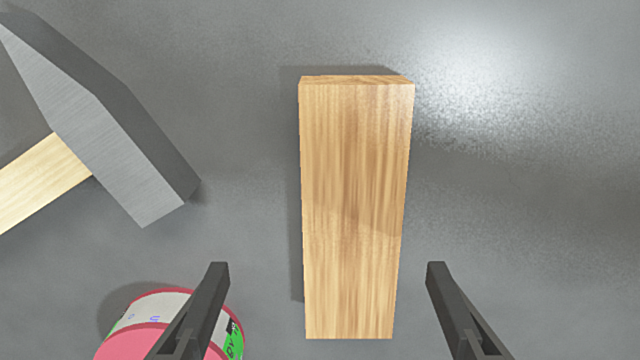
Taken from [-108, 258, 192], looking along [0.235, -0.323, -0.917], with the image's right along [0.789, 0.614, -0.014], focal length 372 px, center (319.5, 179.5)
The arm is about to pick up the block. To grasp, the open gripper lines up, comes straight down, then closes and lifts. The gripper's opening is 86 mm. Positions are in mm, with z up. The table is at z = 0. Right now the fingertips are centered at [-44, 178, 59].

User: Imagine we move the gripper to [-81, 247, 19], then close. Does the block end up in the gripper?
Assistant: Yes

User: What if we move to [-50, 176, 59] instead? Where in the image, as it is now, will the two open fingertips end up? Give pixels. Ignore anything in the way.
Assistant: [216, 268] and [413, 268]

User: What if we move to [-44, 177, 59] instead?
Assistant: [227, 274] and [423, 274]

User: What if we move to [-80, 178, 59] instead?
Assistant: [157, 229] and [363, 228]

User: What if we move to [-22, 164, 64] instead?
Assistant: [251, 323] and [442, 323]

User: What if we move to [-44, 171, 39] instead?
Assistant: [231, 256] and [406, 256]

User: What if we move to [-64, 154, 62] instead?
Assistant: [159, 289] and [356, 289]
